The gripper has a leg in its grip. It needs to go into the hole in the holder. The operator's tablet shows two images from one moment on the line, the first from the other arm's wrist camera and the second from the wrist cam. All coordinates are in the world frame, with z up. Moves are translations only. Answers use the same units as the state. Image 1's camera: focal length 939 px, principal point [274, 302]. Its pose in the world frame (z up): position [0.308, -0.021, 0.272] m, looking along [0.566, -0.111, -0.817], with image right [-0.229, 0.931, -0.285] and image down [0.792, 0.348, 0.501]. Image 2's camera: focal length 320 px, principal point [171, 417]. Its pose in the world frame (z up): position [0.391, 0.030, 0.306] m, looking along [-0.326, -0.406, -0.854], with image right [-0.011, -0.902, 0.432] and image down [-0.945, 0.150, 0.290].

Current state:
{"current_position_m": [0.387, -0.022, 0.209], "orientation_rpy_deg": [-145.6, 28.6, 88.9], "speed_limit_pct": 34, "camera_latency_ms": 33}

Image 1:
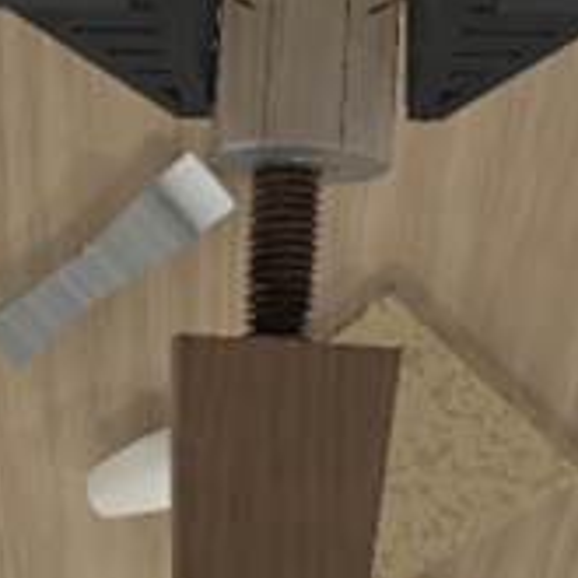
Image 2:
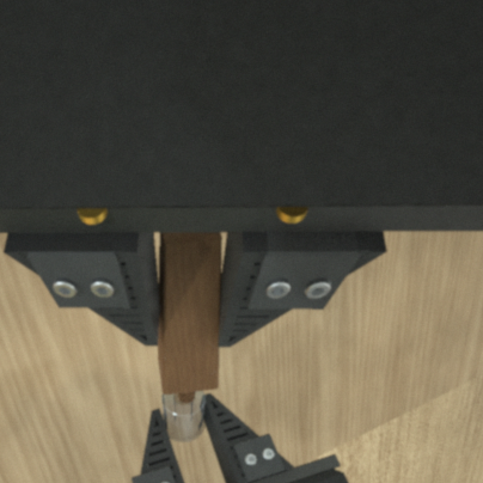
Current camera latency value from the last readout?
33 ms
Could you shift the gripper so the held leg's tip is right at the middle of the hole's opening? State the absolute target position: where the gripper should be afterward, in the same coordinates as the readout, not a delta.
[0.387, -0.021, 0.208]
